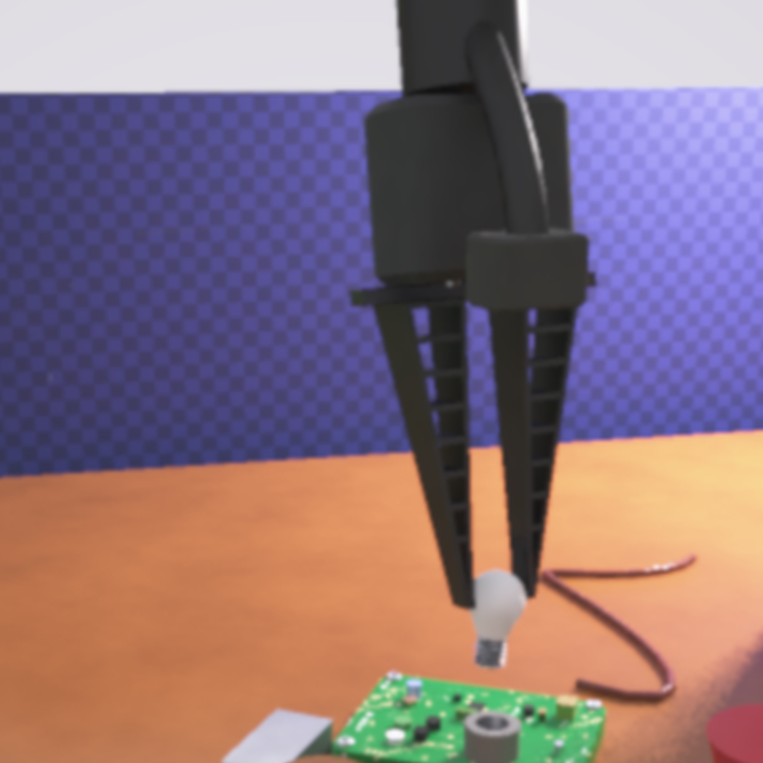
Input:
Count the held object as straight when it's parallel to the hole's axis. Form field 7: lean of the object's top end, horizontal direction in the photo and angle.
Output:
Right, 4°
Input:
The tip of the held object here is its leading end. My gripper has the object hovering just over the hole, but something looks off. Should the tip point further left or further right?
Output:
Further right.
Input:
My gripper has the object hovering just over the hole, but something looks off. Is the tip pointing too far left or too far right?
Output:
Too far left.
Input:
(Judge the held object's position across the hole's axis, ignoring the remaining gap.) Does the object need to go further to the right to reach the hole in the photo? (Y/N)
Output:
Y
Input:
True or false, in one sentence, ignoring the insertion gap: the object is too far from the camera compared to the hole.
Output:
True, it is too far from the camera.
